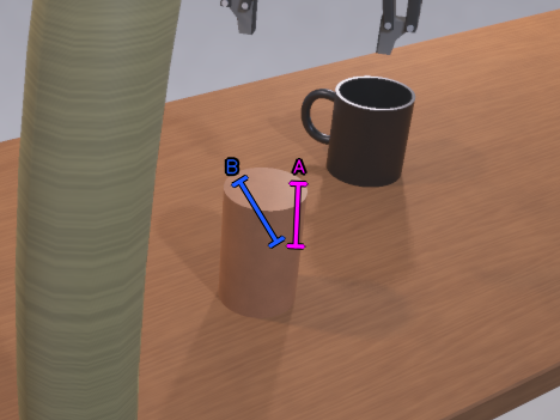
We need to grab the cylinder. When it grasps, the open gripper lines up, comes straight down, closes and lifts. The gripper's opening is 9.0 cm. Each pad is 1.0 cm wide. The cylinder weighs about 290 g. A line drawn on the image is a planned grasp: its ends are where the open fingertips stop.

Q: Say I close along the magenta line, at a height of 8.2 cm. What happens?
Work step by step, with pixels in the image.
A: Open fingertips: (295, 246) and (298, 183)
Way in: clear.
The fingers overlap it by 1.9 cm from their tips.
They meet a corner or a slope.
That's too steep for friction to hold.
Answer: It slips out as the fingers close.
